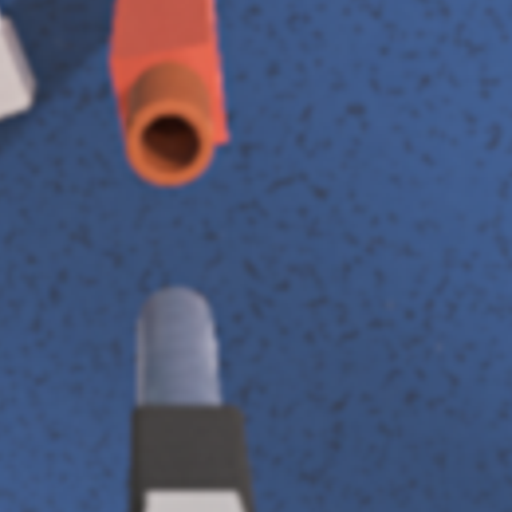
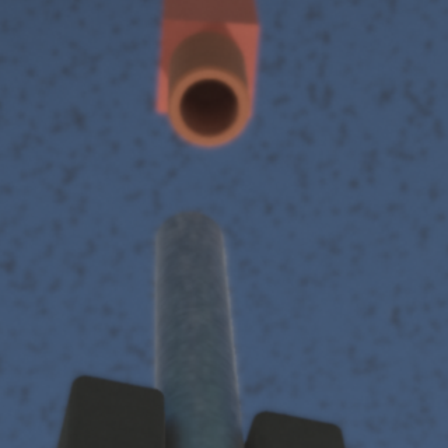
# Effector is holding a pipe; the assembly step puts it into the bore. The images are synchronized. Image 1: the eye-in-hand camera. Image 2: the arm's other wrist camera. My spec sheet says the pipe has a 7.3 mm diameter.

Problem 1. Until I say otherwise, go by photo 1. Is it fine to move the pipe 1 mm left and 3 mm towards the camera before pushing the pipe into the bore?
Yes. It's already straight, so go ahead.

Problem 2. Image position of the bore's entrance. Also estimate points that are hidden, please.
(169,145)

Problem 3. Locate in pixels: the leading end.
(175,320)

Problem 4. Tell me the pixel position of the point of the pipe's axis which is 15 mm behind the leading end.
(178,392)

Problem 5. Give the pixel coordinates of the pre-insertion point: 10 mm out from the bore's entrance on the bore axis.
(169,174)

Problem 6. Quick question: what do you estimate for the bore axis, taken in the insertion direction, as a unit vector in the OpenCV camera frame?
[0.02, -0.52, 0.85]

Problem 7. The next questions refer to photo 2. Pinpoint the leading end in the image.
(189,242)

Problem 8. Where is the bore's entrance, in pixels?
(209,107)

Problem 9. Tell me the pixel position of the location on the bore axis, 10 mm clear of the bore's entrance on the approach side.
(210,133)

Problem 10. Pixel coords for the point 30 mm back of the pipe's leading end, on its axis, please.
(196,395)

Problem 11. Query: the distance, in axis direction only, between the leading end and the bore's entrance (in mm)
43 mm

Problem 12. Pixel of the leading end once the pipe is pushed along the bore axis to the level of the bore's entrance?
(188,107)

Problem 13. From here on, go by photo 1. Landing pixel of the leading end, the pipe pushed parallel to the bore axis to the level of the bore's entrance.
(173,164)

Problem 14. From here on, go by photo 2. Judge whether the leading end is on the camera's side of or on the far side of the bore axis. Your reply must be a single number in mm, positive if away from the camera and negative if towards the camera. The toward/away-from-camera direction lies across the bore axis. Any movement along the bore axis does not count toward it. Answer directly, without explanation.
0
